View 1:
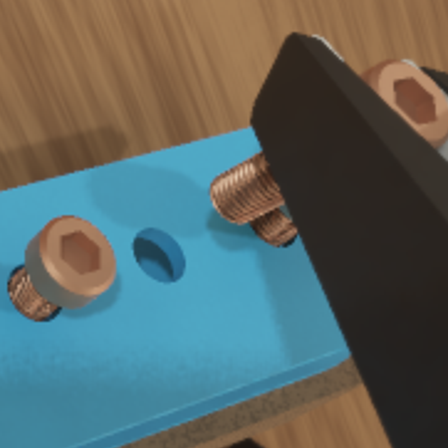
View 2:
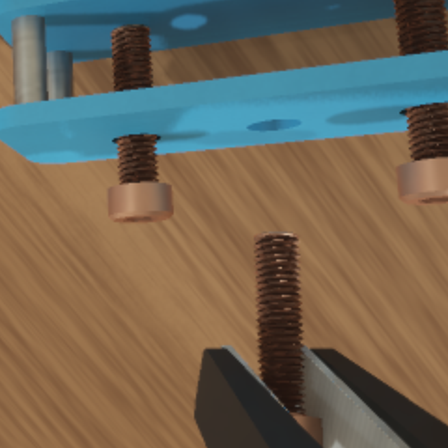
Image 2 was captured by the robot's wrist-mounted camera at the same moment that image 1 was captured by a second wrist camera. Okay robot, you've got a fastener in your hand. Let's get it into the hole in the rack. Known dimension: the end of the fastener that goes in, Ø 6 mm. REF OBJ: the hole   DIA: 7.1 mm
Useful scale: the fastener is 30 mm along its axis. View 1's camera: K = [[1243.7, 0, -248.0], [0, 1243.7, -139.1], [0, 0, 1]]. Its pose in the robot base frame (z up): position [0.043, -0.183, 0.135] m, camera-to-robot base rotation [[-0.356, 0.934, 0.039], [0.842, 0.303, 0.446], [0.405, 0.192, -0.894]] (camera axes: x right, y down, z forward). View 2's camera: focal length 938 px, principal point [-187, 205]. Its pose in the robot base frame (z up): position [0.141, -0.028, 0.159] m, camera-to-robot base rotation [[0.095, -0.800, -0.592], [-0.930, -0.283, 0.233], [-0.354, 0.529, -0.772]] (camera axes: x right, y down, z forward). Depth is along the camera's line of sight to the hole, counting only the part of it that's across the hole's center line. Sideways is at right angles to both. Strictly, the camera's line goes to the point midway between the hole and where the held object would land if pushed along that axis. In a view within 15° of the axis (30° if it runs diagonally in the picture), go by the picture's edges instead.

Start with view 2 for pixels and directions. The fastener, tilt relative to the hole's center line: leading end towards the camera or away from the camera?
away
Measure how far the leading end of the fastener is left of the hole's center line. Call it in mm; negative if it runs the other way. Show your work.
Leading end at [276, 235], hole at [274, 125]
Gap along the axis ≈ 15.9 mm
Pushed straight in, it lands at [267, 126]
Its miss has a component of 6.6 px left
Scale that way ≈ 7.76 px/mm
Offset = 6.6 / 7.76 = 0.9 mm
=> 0.9
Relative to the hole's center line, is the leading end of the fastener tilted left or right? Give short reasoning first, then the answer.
Leading end at [276, 235]
20 mm back along its center line: [281, 379]
If it were straight, that would be at [287, 379]
The difference has a component of 6.1 px left
At about 8.15 px/mm, that's 6.1 / 8.15 = 0.7 mm
Its back end leans asin(0.7 / 20) = 2° that way, so its leading end points right
=> right
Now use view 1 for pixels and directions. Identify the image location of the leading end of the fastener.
[230, 199]
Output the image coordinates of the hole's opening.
[159, 255]
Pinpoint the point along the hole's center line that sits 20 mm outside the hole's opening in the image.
[244, 187]
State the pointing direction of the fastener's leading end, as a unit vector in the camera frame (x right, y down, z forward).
[-0.31, 0.54, 0.78]
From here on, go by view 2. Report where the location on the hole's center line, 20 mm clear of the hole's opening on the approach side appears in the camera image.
[285, 264]
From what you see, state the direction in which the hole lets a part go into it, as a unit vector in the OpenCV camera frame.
[0.00, -0.99, 0.16]
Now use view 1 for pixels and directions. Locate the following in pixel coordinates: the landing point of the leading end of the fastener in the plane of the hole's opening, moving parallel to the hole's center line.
[163, 252]
